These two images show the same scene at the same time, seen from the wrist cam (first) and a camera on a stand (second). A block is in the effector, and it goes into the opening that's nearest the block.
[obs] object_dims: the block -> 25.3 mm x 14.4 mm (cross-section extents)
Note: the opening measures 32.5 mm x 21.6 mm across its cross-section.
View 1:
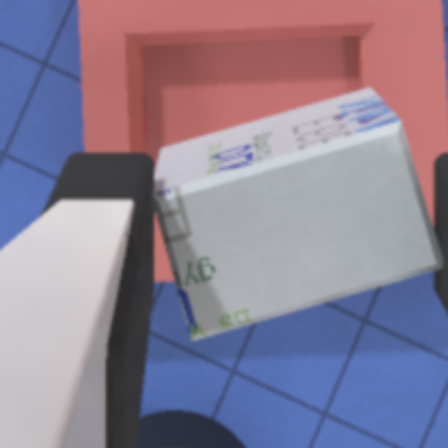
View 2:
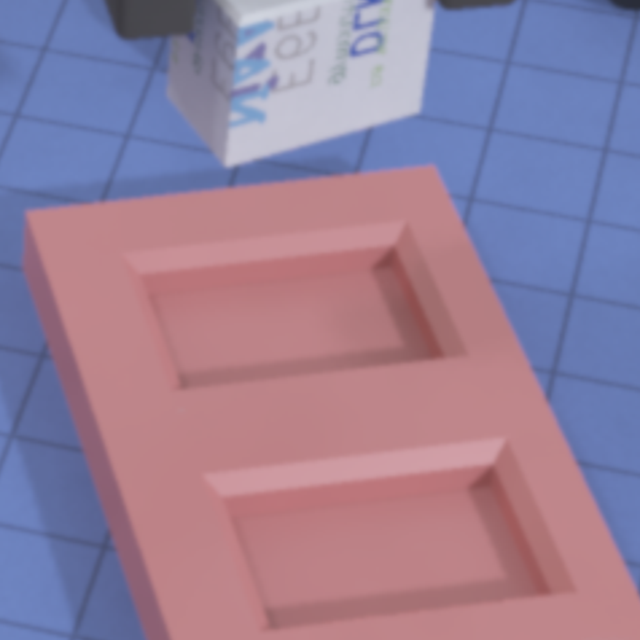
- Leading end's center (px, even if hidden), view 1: (283, 176)
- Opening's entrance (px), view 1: (253, 117)
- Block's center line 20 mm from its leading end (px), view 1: (296, 228)
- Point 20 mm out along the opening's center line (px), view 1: (259, 147)
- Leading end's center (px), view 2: (292, 109)
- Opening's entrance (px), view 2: (292, 303)
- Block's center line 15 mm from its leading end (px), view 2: (303, 4)
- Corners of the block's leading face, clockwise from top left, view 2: (175, 103), (354, 53), (409, 115), (227, 166)
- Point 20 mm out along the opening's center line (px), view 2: (307, 175)
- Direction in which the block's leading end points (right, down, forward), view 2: [0.01, 0.73, 0.68]
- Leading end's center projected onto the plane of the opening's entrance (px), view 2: (270, 297)
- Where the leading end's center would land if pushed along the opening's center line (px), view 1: (270, 126)
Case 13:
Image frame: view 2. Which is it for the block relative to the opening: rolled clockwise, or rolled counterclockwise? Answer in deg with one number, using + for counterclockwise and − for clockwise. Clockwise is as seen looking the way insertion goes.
14
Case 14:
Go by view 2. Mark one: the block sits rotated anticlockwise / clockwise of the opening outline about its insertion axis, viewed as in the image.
anticlockwise
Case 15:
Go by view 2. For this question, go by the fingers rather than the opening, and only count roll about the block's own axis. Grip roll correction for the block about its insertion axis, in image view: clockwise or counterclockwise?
clockwise
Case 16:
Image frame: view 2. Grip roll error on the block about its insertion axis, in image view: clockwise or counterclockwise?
counterclockwise
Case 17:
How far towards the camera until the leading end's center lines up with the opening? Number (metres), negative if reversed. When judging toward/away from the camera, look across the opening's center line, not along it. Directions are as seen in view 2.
0.0006
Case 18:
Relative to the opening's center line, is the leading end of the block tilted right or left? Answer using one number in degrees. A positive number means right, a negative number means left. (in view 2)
0
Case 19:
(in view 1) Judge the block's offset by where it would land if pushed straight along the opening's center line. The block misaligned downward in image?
Yes
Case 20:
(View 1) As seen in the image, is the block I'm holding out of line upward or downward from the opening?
downward
